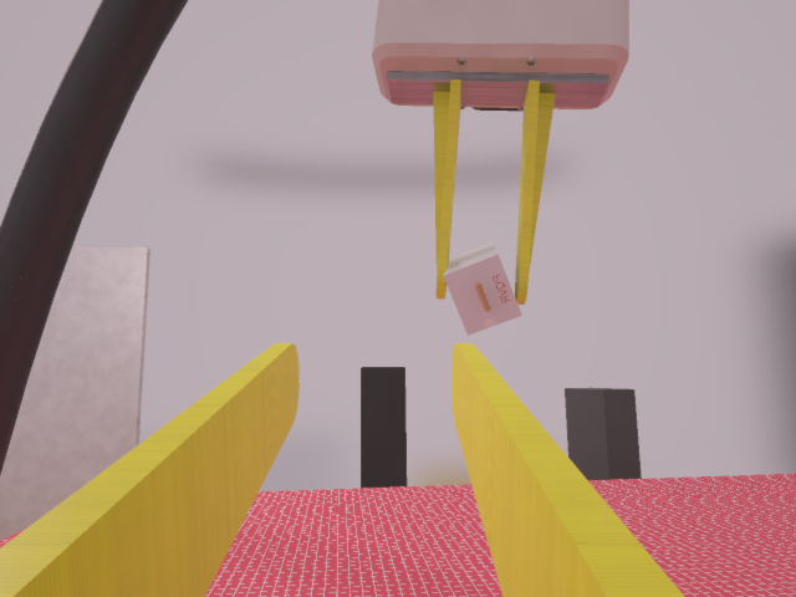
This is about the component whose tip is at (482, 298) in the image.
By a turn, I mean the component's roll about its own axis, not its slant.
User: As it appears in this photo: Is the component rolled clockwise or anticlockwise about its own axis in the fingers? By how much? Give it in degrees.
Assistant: anticlockwise, 25.3 degrees
